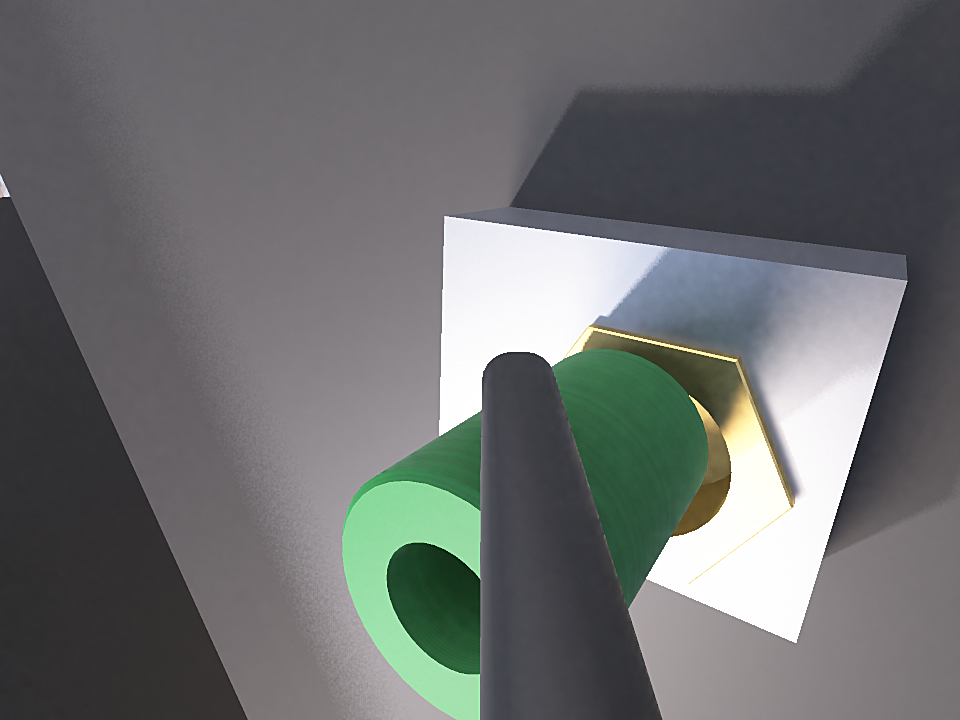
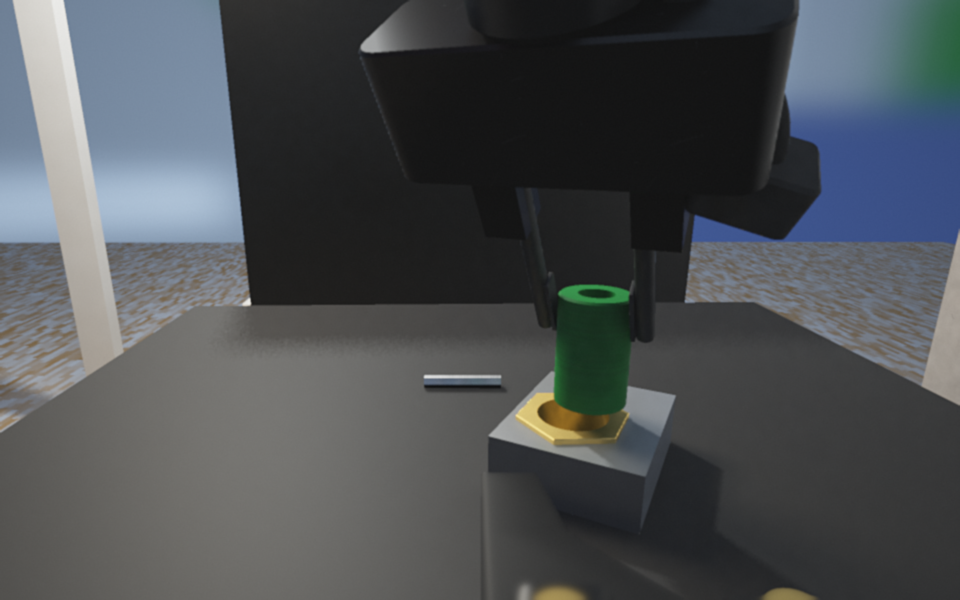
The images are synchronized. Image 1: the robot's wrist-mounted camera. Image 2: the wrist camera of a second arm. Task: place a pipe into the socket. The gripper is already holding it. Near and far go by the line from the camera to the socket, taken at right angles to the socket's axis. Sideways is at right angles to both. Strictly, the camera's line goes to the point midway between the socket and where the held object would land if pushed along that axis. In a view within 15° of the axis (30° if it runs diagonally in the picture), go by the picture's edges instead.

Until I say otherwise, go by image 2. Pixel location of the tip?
(589, 398)
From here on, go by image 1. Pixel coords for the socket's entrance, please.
(638, 457)
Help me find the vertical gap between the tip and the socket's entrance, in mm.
9 mm
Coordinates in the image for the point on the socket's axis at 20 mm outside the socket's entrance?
(600, 502)
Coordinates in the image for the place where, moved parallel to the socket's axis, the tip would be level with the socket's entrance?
(627, 422)
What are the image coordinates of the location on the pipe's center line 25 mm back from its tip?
(553, 496)
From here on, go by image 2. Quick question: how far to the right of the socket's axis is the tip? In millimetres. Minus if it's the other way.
8
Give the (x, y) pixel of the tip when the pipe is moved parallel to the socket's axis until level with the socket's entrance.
(588, 413)
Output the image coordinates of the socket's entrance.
(572, 413)
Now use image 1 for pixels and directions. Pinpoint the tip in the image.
(611, 438)
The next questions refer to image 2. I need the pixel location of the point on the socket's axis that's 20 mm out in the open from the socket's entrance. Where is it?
(575, 377)
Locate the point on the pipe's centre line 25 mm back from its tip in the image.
(592, 352)
